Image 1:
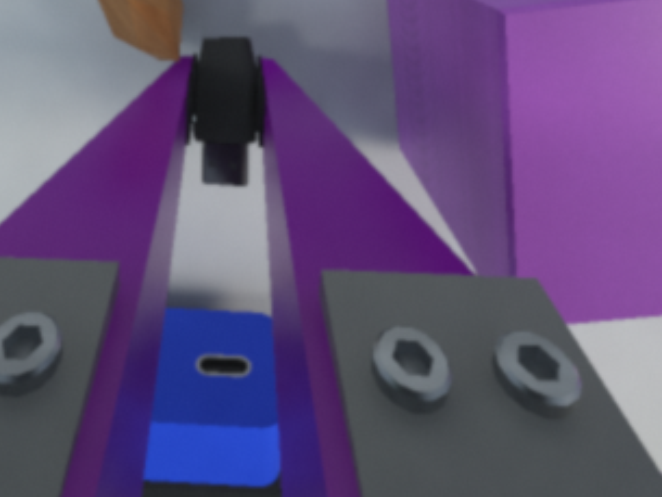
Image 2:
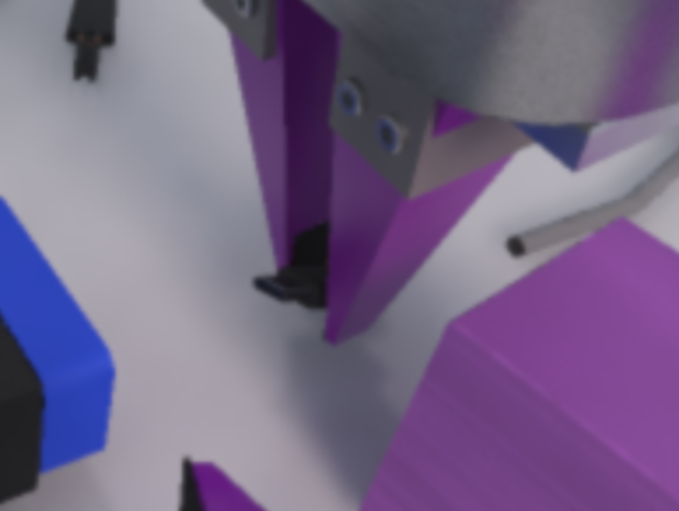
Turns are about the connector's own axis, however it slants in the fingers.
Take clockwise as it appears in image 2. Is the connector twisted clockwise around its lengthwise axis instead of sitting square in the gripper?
No

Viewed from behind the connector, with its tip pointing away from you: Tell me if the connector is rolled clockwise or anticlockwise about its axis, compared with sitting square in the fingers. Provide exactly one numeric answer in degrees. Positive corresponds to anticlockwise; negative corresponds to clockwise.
-20

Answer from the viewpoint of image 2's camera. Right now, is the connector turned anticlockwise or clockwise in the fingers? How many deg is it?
Anticlockwise, 20 degrees

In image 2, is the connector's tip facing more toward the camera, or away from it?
Toward

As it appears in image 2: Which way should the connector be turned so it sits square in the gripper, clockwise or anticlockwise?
Clockwise
